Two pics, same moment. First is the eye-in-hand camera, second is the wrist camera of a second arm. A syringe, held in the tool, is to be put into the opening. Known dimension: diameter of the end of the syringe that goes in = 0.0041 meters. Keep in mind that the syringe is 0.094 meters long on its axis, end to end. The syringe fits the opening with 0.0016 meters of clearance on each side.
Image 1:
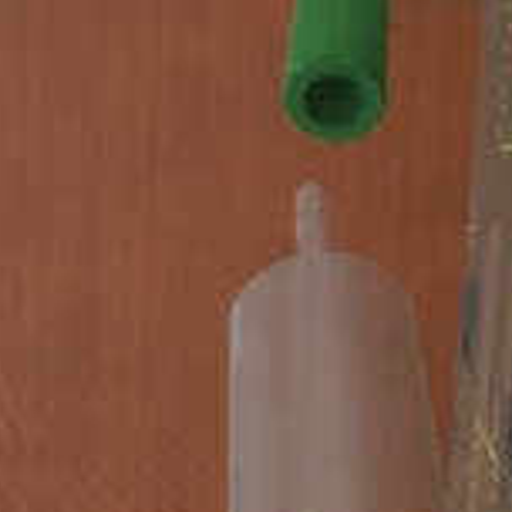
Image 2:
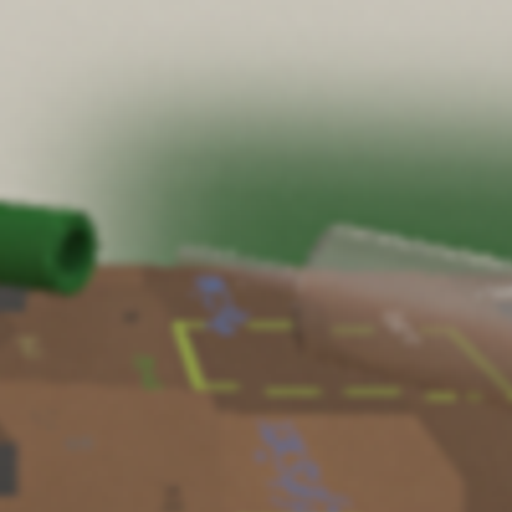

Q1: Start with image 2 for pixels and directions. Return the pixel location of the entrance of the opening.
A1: (75, 253)
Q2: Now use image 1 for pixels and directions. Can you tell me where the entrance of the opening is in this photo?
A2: (334, 102)
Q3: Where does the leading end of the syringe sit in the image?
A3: (311, 196)
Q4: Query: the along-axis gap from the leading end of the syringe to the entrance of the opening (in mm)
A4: 17.2 mm
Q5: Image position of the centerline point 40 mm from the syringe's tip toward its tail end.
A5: (335, 479)
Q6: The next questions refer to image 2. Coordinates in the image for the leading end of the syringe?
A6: (181, 256)
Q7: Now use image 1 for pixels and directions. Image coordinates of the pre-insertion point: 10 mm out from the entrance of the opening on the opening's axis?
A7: (329, 154)
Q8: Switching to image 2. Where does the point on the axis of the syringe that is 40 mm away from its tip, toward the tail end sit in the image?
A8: (468, 326)
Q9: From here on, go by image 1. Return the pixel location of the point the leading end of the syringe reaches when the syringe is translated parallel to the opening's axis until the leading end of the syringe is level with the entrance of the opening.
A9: (321, 102)
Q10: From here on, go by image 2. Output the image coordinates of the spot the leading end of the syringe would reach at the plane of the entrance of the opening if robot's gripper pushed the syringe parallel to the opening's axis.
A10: (75, 242)
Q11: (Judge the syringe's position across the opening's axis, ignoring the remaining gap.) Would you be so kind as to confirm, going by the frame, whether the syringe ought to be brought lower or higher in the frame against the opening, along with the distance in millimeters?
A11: Lower, 1.4 mm
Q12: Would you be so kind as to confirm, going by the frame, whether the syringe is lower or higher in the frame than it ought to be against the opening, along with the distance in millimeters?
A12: Higher, 1.4 mm
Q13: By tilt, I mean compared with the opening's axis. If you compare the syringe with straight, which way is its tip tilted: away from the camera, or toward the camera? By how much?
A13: Toward the camera, 6 degrees
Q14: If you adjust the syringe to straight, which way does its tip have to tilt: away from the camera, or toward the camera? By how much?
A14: Away from the camera, 6 degrees
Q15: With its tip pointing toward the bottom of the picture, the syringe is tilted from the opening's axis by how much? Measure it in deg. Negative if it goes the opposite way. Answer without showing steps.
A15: -6
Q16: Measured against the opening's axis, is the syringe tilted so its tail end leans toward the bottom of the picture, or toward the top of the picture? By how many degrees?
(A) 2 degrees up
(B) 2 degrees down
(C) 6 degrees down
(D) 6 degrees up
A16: C
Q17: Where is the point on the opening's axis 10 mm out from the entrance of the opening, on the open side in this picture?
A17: (136, 261)
